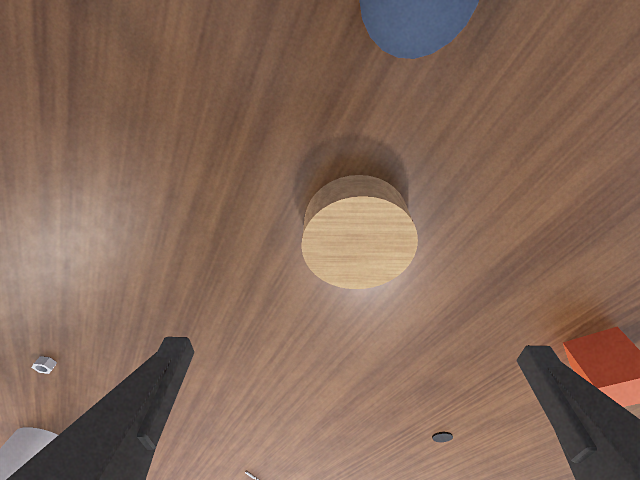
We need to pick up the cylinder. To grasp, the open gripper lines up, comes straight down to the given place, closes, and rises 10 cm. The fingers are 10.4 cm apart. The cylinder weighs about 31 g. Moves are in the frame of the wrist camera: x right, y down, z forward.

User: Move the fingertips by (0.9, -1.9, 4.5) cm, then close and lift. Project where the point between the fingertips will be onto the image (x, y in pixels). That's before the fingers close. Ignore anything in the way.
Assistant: (363, 273)

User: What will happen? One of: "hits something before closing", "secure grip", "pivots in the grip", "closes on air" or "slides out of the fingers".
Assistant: closes on air

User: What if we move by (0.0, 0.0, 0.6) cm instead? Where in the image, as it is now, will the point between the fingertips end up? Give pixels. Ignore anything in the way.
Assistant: (352, 342)

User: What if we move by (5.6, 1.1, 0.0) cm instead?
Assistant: (530, 382)

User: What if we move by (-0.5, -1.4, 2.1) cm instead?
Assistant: (334, 294)
